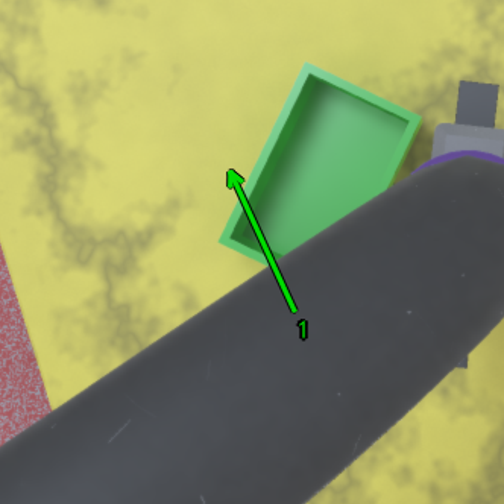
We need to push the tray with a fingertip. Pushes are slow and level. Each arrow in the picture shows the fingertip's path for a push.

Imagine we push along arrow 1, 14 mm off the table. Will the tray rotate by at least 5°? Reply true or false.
true
